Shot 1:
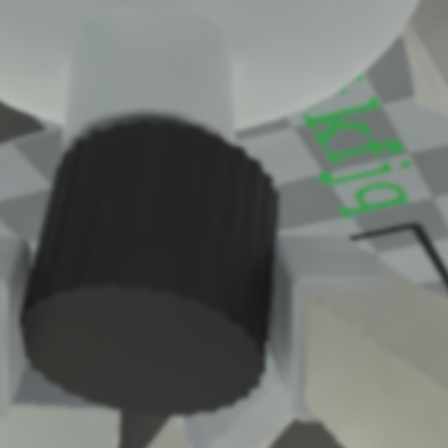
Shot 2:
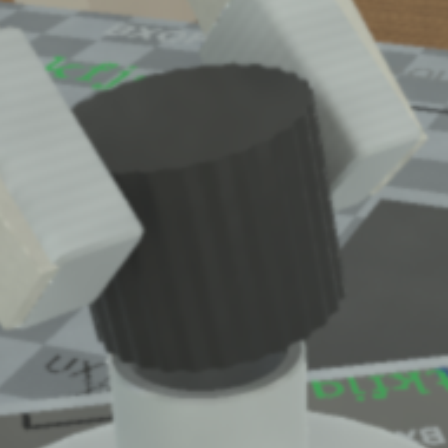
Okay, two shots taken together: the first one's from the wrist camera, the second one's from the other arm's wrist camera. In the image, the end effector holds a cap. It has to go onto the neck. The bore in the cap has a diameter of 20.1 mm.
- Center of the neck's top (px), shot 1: (148, 164)
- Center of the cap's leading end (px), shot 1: (166, 196)
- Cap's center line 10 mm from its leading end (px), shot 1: (153, 272)
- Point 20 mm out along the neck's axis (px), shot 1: (142, 329)
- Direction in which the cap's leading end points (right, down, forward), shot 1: [0.15, -0.74, 0.65]
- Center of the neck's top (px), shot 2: (207, 349)
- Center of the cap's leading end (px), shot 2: (220, 304)
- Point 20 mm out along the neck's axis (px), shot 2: (196, 158)
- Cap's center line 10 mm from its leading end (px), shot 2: (200, 211)
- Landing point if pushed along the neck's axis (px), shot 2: (222, 341)
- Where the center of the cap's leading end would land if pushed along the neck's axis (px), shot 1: (167, 164)
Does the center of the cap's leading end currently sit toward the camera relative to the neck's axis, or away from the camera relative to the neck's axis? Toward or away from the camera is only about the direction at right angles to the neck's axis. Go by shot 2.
Away
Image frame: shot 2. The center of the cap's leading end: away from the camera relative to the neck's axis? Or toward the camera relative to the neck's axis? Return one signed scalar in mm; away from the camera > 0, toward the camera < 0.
1.4
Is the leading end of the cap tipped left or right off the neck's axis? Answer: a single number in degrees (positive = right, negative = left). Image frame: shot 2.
8
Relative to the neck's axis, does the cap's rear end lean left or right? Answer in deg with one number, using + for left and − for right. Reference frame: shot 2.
8
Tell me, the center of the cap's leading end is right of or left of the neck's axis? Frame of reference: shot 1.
Right
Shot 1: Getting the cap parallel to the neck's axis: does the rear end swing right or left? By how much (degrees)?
7° right
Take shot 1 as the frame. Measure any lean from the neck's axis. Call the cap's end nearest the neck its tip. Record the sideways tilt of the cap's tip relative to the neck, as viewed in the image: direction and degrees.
Right, 7°
